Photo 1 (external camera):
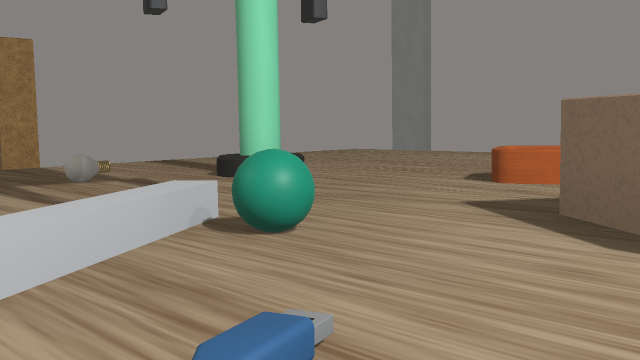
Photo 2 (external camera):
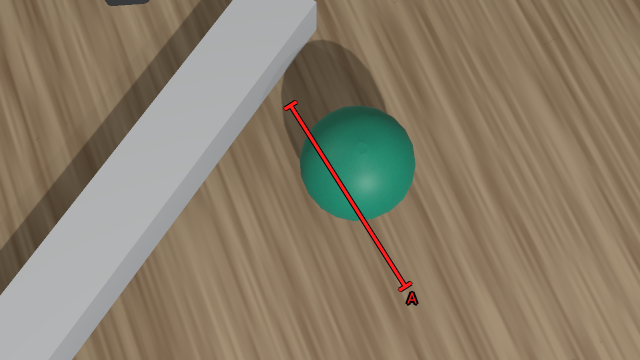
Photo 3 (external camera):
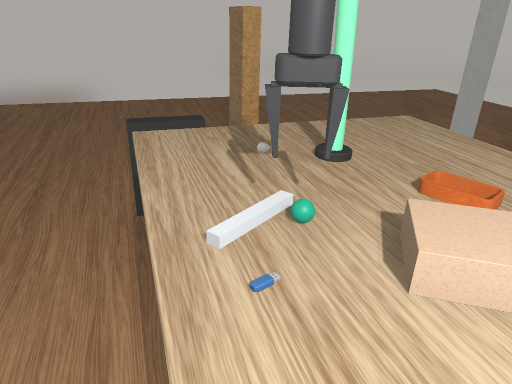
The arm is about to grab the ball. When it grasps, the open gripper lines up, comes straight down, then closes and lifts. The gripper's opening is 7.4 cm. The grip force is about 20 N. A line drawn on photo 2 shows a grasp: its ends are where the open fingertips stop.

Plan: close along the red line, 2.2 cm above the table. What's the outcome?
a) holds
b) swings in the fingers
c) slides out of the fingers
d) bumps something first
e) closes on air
a
